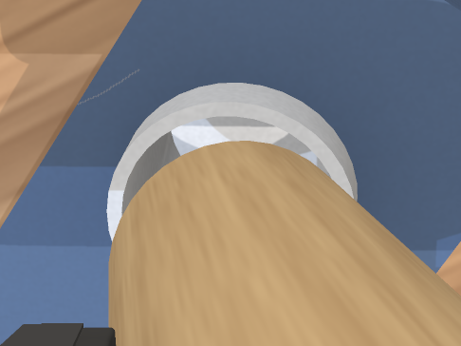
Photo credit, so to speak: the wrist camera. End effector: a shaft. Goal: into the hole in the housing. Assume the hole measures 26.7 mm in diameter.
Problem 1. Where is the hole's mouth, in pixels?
(231, 218)
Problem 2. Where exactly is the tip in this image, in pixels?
(235, 261)
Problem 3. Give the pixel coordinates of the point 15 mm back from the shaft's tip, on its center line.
(255, 305)
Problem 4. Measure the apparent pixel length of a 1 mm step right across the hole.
8.3
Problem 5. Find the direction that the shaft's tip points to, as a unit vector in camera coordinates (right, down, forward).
[-0.23, -0.03, 0.97]
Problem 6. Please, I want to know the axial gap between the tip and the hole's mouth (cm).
1.92
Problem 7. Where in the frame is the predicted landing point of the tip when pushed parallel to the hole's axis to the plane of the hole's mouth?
(255, 180)
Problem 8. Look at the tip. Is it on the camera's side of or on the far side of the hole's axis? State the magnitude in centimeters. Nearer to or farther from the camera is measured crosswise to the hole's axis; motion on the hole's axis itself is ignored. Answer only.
0.57 cm to the camera's side
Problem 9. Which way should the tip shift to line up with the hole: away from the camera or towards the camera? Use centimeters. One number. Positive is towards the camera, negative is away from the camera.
-0.57
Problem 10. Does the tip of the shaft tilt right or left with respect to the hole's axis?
left
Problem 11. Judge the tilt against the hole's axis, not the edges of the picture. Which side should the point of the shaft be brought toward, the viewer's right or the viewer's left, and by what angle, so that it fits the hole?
The viewer's right, 10°
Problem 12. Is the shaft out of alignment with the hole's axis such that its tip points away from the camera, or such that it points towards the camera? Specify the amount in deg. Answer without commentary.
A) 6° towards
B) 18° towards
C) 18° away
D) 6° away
C
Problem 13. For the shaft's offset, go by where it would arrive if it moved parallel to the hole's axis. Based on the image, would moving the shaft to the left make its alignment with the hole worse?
No
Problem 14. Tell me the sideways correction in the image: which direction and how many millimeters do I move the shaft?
Left, 1.7 mm
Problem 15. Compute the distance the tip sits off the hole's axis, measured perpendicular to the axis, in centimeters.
0.59
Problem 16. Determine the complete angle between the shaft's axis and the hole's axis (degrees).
20
